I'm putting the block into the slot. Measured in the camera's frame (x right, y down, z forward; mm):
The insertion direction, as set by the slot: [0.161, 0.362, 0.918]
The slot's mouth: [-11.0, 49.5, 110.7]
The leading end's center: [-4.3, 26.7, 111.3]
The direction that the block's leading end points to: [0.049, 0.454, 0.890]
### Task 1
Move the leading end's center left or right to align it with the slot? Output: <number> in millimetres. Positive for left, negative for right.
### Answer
7.9
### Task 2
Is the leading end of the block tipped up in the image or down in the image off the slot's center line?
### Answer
Down
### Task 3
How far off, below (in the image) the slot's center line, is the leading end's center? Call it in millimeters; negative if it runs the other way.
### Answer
-21.4
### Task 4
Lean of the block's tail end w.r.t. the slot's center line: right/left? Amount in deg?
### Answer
6 deg right
